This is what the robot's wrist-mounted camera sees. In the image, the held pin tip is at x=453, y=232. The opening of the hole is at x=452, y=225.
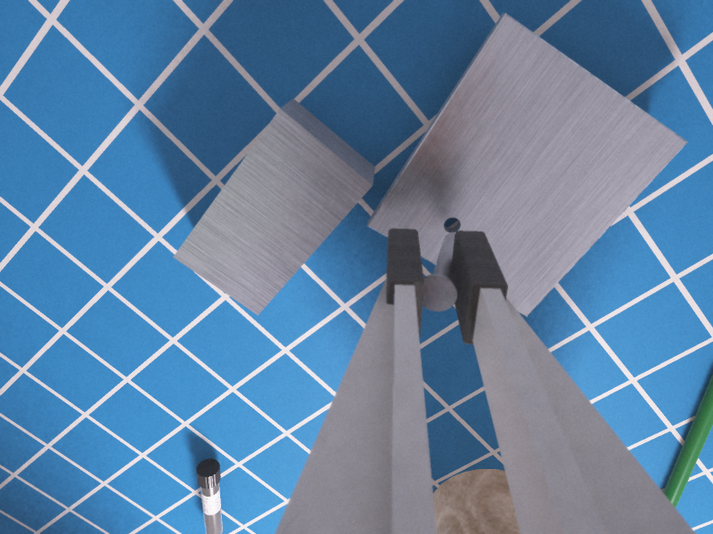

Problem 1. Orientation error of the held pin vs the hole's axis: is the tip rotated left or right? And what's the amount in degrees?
right, 10.8°

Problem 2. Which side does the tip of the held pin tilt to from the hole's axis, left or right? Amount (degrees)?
right, 10.8°

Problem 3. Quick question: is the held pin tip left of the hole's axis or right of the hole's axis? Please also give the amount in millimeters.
left, 0.4 mm

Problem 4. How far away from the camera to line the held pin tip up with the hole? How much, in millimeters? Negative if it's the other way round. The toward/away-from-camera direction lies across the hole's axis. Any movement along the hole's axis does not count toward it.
-0.2

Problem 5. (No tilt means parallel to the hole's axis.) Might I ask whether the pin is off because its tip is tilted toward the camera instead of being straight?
No

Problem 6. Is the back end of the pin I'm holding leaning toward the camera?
Yes.
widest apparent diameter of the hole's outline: 17 px
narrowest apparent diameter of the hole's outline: 15 px
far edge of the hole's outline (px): x=454, y=232
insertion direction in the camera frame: [0.07, -0.45, 0.89]
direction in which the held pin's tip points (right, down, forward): [0.27, -0.42, 0.87]
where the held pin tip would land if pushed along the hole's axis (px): x=451, y=226
